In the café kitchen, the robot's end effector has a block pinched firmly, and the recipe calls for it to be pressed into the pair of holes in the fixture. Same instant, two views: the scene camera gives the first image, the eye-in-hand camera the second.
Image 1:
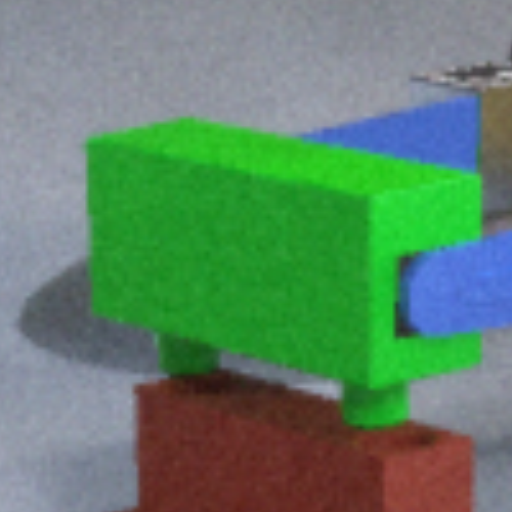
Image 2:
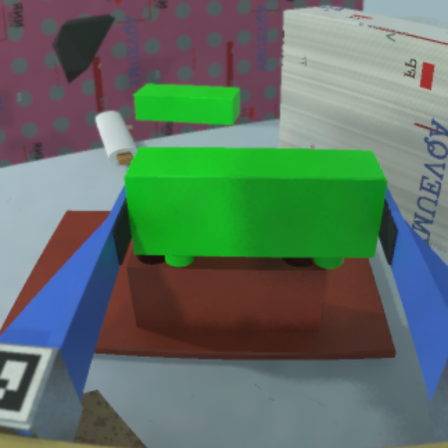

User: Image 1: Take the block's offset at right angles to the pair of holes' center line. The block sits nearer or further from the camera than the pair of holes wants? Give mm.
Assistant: Further, 8.2 mm.
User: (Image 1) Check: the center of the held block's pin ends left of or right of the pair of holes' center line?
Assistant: Left
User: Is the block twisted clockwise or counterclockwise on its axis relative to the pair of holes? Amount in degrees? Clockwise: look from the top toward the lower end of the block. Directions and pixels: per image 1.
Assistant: 0.0 degrees
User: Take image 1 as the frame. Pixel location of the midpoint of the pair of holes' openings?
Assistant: (297, 410)
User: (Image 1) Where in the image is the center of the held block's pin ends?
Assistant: (279, 395)
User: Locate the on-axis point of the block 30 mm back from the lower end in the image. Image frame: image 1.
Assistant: (275, 166)
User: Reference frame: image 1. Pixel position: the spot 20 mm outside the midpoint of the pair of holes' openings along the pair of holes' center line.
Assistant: (295, 257)
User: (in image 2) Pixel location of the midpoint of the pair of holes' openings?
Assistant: (226, 254)
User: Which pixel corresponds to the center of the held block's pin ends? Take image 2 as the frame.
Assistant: (254, 260)
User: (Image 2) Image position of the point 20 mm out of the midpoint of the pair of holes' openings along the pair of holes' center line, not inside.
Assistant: (225, 195)
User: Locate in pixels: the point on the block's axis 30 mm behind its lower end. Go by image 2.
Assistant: (255, 166)
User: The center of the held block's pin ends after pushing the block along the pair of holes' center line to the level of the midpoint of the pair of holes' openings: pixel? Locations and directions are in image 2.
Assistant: (254, 260)
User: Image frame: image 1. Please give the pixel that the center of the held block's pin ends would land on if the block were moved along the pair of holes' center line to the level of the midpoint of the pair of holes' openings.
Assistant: (279, 396)
